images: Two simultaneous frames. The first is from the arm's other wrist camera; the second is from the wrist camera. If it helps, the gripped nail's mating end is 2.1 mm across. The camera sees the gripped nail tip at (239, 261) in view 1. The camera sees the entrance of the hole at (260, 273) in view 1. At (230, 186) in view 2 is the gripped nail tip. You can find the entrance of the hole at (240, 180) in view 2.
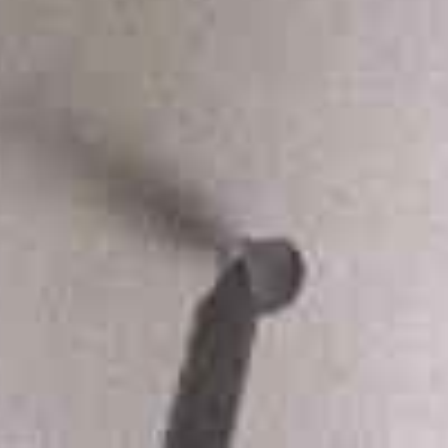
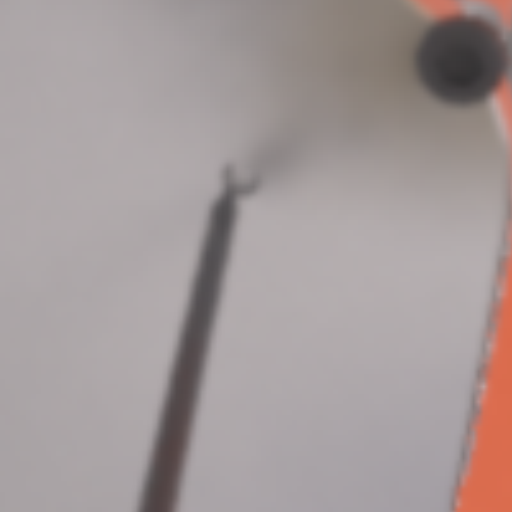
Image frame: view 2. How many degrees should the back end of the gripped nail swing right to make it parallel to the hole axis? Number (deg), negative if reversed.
-9
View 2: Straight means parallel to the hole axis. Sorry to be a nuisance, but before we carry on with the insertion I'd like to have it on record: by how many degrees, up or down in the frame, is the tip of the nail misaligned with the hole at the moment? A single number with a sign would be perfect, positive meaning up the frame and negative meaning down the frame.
+10°
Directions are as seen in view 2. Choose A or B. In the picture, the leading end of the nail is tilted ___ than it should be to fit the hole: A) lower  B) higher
B
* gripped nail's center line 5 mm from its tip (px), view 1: (218, 352)
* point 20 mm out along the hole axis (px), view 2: (154, 299)
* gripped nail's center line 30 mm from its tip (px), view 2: (169, 455)
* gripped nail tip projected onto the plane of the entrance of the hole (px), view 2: (231, 185)
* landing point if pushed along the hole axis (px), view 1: (239, 258)
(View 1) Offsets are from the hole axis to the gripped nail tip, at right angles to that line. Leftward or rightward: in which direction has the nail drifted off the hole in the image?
Leftward
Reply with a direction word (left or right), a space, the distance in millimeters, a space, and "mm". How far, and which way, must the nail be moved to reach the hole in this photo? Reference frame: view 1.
right 0.7 mm
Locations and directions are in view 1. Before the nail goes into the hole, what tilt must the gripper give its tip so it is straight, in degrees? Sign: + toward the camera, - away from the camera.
-11°
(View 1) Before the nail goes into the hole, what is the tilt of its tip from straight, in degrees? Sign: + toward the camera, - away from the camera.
+11°
